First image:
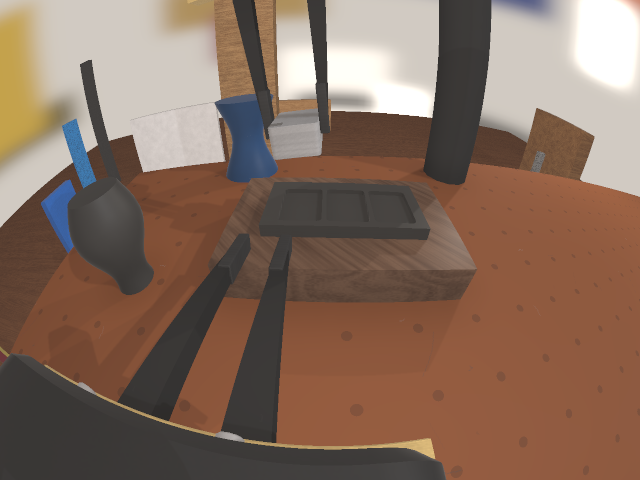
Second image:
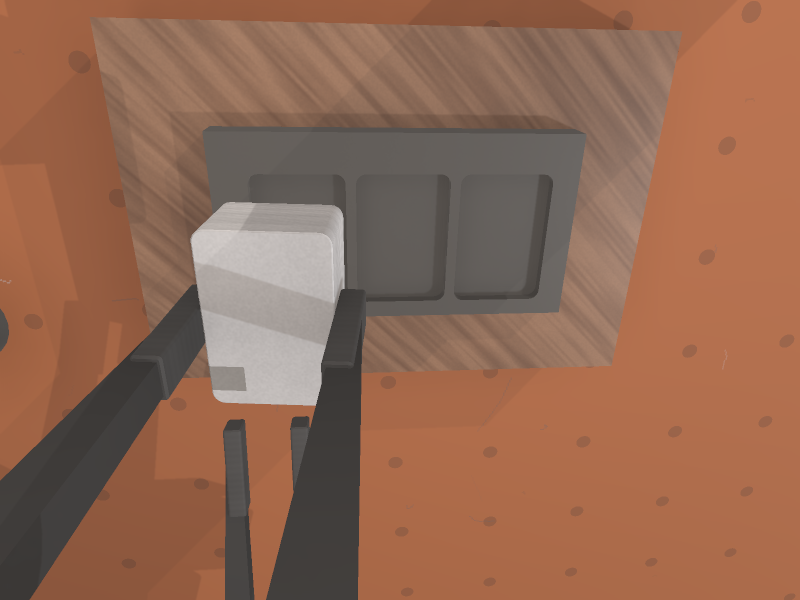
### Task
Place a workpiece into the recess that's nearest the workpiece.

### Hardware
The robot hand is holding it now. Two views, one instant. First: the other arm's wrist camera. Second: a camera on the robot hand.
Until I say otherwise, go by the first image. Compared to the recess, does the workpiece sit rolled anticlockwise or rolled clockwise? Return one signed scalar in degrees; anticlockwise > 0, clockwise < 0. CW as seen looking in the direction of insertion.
-0.2

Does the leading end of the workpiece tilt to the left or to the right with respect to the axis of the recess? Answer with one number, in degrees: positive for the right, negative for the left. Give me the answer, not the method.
6.0

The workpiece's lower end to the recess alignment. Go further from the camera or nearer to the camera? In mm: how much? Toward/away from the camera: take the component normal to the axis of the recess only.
3.6 mm nearer

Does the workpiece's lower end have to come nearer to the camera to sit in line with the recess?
yes
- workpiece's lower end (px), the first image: (300, 145)
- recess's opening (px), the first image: (301, 203)
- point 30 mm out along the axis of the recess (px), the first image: (300, 167)
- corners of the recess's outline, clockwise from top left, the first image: (285, 189), (322, 189), (321, 220), (276, 220)
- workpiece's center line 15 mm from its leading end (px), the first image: (297, 125)
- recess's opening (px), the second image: (300, 241)
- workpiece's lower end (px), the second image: (286, 286)
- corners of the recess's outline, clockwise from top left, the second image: (246, 174), (345, 174), (348, 302), (258, 303)
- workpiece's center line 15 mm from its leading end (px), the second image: (274, 312)
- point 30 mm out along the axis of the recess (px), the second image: (292, 276)
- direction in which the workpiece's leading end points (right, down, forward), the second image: [0.02, -0.44, 0.90]
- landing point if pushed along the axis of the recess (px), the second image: (299, 231)
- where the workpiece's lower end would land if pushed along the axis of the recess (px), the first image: (302, 200)

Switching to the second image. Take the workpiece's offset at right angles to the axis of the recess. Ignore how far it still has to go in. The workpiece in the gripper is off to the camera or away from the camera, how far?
To the camera, 3.5 mm.

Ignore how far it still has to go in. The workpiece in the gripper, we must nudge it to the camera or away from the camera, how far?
Away from the camera, 3.5 mm.
